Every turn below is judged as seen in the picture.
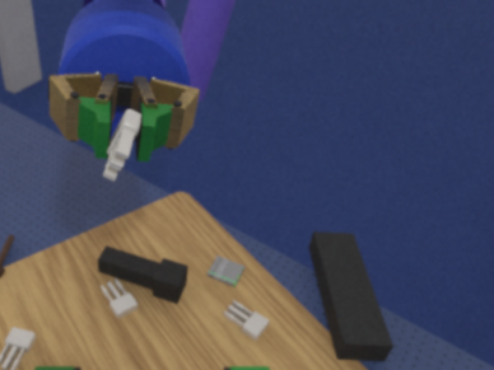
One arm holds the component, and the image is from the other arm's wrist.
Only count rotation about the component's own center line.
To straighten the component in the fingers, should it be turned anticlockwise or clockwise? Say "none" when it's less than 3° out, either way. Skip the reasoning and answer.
Anticlockwise
